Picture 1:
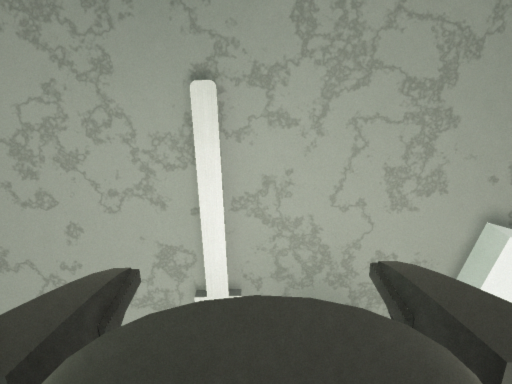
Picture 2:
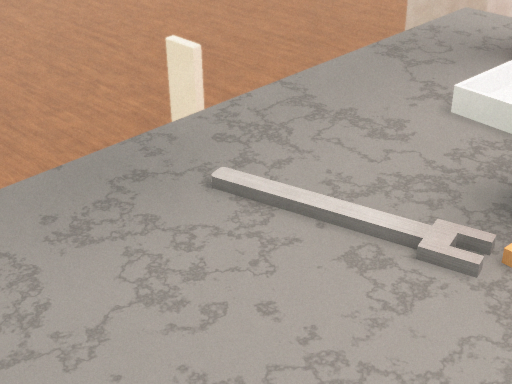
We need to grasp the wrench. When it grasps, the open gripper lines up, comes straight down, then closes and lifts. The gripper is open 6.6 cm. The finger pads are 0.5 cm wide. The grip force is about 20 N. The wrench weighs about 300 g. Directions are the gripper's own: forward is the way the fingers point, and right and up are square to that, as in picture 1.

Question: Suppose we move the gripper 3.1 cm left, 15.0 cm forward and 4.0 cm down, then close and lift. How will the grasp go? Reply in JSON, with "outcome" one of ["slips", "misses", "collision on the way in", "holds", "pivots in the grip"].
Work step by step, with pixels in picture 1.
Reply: Open fingertips: (166, 210) and (256, 208)
Their height above the table: 0.6 cm
Way in: clear.
The fingers overlap it by 0.4 cm from their tips.
Width at the pads: 1.6 cm
Once gripped, the pads press on it head-on.
Weight: about 300 g
Center of mass: (214, 233), 2.0 cm horizontally from the middle of where it's gripped
The pads can hold that.
Answer: {"outcome": "holds"}

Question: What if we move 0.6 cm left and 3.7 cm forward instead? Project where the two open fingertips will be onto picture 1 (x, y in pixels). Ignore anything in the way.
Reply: (152, 222) and (321, 218)

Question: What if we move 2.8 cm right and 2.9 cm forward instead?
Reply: (241, 229) and (420, 225)

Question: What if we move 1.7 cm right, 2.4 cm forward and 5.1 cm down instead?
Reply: (216, 351) and (380, 346)

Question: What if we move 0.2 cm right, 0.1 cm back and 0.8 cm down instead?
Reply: (149, 299) and (372, 293)

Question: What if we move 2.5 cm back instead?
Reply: (107, 337) and (405, 329)
